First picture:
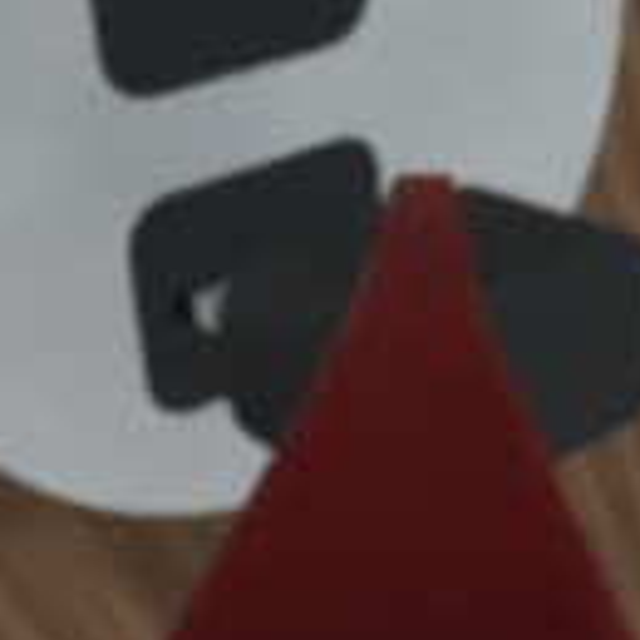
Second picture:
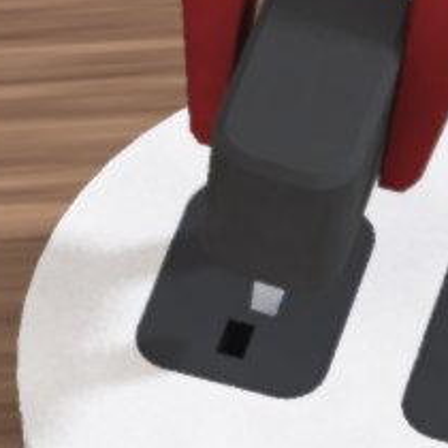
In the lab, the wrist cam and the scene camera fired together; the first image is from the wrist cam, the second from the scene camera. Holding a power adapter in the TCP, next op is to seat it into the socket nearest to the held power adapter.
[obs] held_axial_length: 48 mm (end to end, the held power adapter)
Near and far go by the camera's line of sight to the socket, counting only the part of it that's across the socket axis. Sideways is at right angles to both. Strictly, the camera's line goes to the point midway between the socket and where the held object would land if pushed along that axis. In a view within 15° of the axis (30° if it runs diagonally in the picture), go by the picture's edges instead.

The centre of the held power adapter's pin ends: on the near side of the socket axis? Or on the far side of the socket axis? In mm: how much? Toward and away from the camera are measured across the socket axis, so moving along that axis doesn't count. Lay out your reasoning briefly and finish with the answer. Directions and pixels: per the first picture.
The first picture: tip at (288, 272), socket at (267, 275)
The second picture: tip at (288, 245), socket at (256, 286)
Let g be the gap along the axis, d the offset away from the first picture's camera, and s the offset downward in the first picture
s ≈ -1.8 mm
In the first picture it looks 2.2 mm out along the axis: 0.64 g + 0.77 d = 2.2
In the second picture it looks 6.4 mm out along the axis: 0.58 g - 0.38 d + 0.72 s = 6.4
Solving: g = 9.8 mm, d = -5.3 mm
=> near side, 5.3 mm
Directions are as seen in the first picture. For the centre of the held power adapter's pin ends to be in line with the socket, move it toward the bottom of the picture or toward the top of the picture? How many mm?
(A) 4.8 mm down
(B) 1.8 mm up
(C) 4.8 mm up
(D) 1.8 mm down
D
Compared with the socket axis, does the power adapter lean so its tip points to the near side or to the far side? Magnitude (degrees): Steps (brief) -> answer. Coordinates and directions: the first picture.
If it were straight, the power adapter would be seen about 40° from end-on
It's seen about 36° from end-on
Its rear end leans 40 - 36 = 4° to the near side, so its tip points to the far side
=> far side, 4 degrees
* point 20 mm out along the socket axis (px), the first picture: (353, 328)
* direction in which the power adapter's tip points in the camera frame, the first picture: [-0.61, -0.28, 0.74]
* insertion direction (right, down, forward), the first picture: [-0.62, -0.36, 0.69]
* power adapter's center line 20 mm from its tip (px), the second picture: (299, 173)
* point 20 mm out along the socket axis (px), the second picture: (253, 212)
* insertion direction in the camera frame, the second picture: [0.08, 0.65, 0.75]
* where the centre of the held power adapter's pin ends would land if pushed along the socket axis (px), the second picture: (289, 281)
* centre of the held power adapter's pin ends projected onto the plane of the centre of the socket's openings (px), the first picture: (247, 248)
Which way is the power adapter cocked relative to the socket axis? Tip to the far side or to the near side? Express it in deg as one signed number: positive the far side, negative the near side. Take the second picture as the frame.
2
